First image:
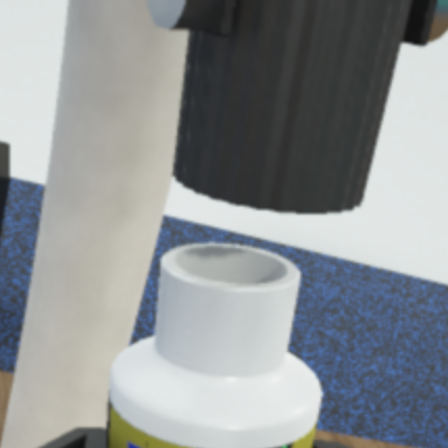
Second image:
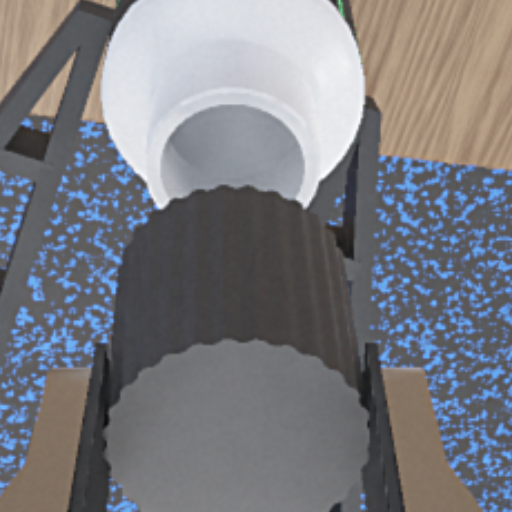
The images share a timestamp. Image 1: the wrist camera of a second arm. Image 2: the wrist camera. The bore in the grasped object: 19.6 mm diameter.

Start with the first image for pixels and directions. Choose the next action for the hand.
Shift the grasped object 3.2 mm left and 5.7 mm away from the camera. Then push it straight on.

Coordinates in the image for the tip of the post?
(231, 264)

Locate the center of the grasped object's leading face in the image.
(267, 185)

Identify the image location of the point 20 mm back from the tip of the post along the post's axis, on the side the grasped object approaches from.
(252, 104)

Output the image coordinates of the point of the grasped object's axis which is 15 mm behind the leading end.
(291, 48)

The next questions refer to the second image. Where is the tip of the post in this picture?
(232, 169)

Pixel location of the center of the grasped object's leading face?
(232, 282)

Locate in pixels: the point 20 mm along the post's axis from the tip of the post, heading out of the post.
(231, 273)

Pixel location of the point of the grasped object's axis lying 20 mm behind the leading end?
(236, 411)

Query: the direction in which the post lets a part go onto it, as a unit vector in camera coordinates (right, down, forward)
[0.00, -0.54, 0.84]

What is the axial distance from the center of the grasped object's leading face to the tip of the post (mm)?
11.9 mm

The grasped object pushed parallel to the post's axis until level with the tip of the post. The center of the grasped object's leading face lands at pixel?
(232, 221)

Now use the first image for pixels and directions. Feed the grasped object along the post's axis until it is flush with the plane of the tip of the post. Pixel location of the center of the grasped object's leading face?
(253, 280)
